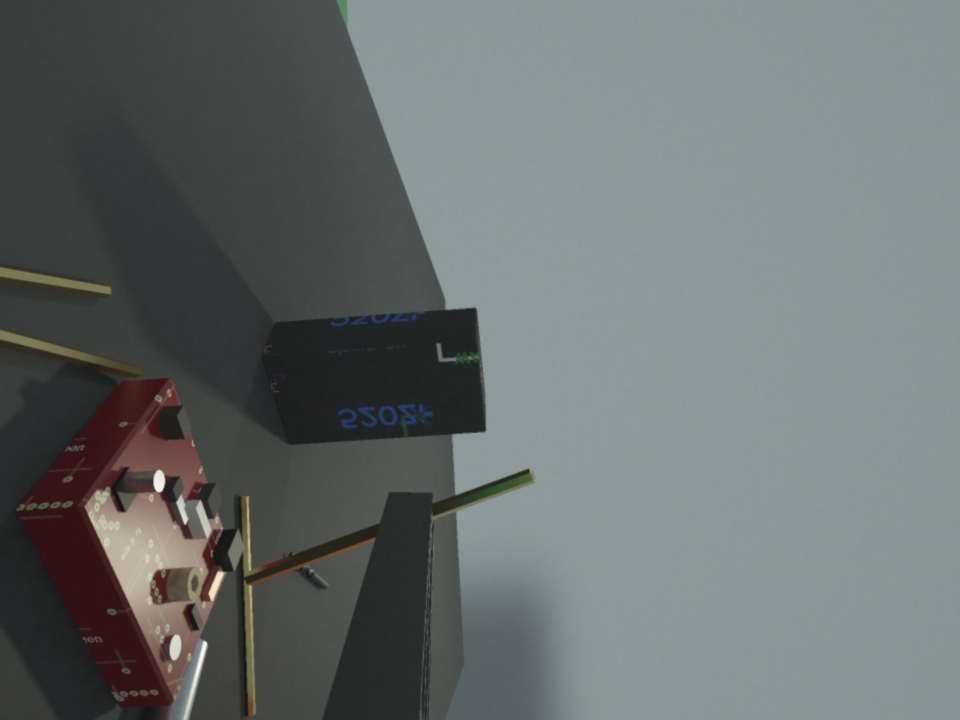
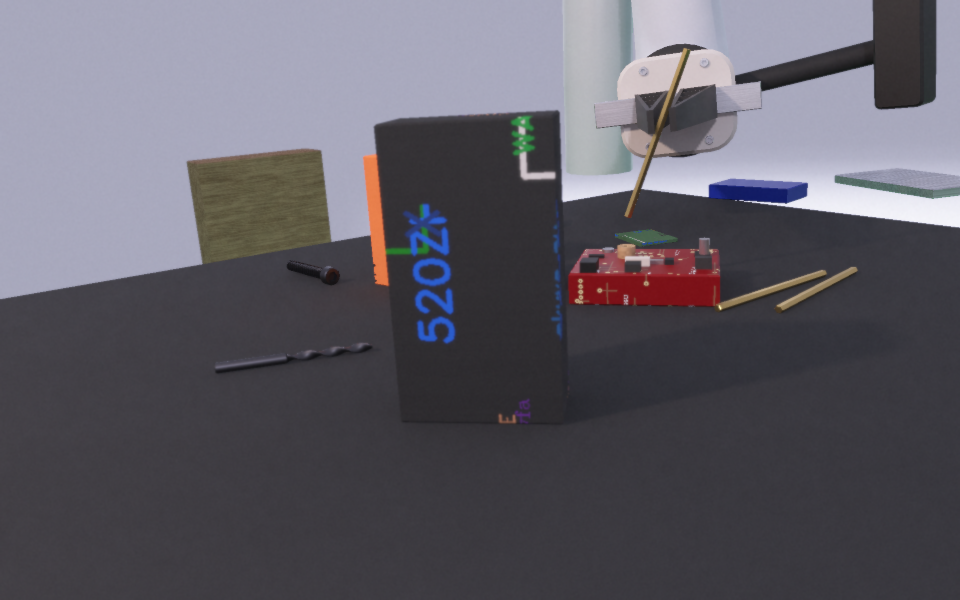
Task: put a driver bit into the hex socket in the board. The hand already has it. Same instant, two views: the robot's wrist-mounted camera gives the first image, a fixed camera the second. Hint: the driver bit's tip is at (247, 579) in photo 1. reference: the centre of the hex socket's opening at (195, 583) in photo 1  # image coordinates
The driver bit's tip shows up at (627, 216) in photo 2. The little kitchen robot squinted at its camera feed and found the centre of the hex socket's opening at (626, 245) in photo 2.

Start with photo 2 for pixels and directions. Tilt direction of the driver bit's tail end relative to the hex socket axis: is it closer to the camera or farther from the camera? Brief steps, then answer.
If it were straight, the driver bit would be seen about 80° from end-on
It's seen about 77° from end-on
Its tail end leans 80 - 77 = 3° closer to the camera, so its tip points farther from the camera
Final answer: closer
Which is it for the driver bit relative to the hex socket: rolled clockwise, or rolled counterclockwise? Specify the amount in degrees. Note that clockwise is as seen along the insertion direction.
clockwise, 1 degree
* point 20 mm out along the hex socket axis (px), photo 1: (274, 579)
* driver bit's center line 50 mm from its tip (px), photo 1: (428, 513)
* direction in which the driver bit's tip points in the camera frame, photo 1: [-0.91, 0.37, 0.19]
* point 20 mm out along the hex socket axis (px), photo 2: (625, 202)
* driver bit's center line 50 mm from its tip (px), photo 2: (665, 110)
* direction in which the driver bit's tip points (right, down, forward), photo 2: [-0.27, 0.89, 0.36]
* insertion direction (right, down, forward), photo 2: [0.06, 0.96, 0.27]
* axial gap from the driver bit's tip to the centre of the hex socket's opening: 13.5 mm
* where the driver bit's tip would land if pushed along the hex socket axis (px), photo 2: (628, 245)
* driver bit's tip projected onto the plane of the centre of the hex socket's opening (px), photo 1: (194, 582)
